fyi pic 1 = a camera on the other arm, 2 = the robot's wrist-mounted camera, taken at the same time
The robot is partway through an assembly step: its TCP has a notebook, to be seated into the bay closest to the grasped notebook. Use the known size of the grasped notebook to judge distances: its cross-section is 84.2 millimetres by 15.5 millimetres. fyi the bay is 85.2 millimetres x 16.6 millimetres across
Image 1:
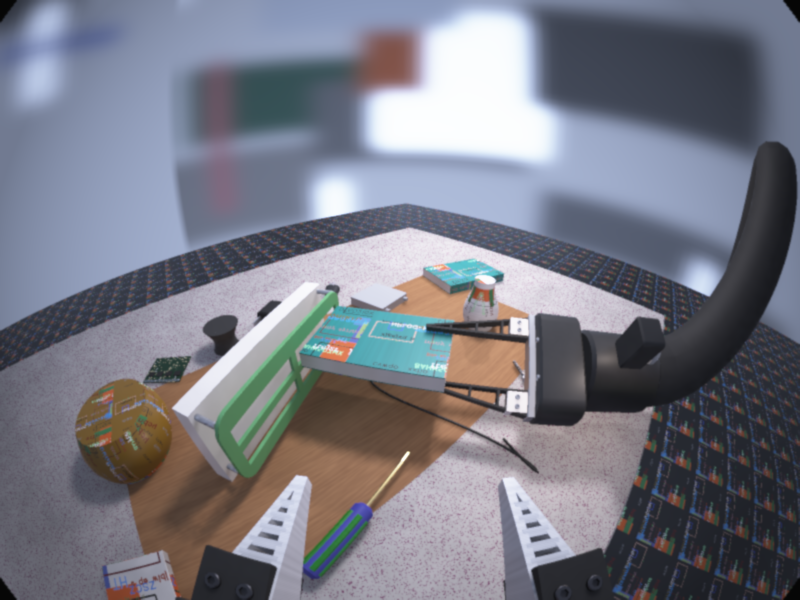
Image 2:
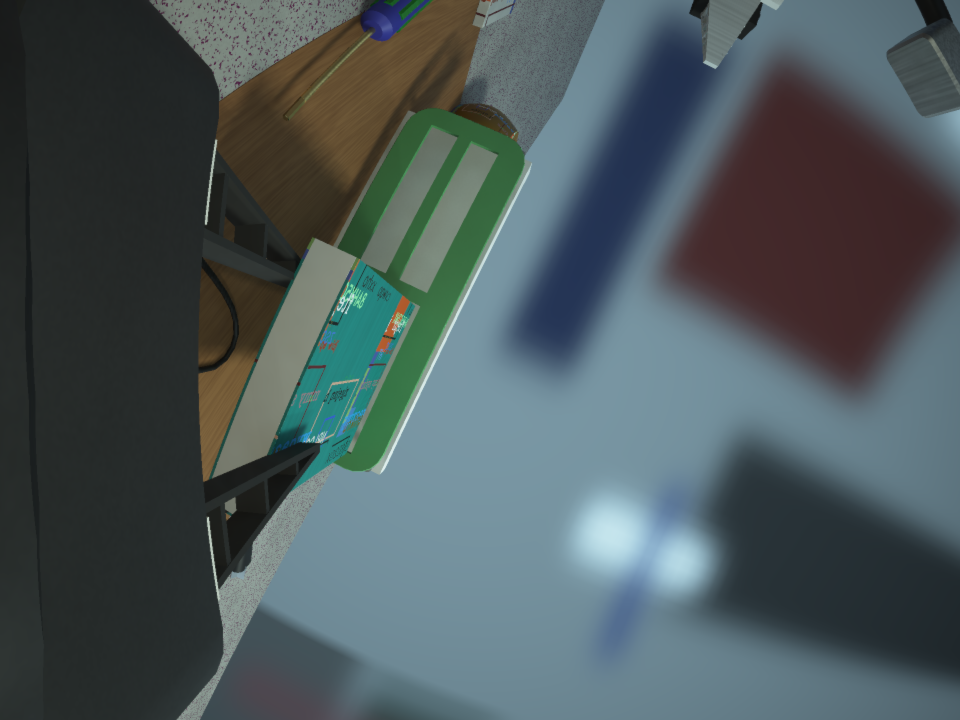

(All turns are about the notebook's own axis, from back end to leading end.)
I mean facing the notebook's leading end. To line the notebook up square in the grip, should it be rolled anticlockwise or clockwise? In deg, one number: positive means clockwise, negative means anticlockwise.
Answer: +26

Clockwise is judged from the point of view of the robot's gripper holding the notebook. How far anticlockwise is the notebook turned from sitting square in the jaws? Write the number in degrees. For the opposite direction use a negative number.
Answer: -26

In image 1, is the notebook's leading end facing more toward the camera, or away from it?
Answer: Away

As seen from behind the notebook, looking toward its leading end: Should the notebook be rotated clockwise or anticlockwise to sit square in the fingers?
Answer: Anticlockwise

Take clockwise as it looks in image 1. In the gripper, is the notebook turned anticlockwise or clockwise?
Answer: Clockwise
